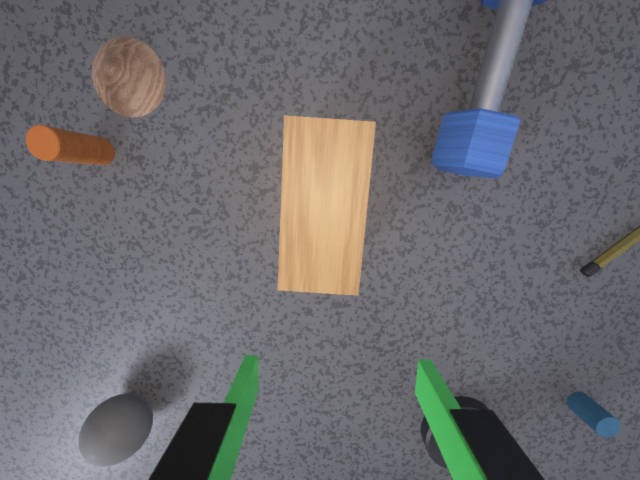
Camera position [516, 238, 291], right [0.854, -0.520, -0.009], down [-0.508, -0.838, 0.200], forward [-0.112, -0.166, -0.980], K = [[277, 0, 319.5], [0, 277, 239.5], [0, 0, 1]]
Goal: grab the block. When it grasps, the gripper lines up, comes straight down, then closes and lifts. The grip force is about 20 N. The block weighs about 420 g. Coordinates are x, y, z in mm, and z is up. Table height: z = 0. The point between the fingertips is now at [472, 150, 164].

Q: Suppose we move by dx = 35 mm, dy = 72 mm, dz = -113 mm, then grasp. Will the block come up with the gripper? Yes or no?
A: Yes

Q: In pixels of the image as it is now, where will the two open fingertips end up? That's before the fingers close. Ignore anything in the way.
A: [275, 203] and [370, 205]

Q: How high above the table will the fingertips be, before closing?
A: 50 mm

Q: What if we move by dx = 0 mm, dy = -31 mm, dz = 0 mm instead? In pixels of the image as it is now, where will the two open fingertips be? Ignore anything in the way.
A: [290, 416] and [442, 419]
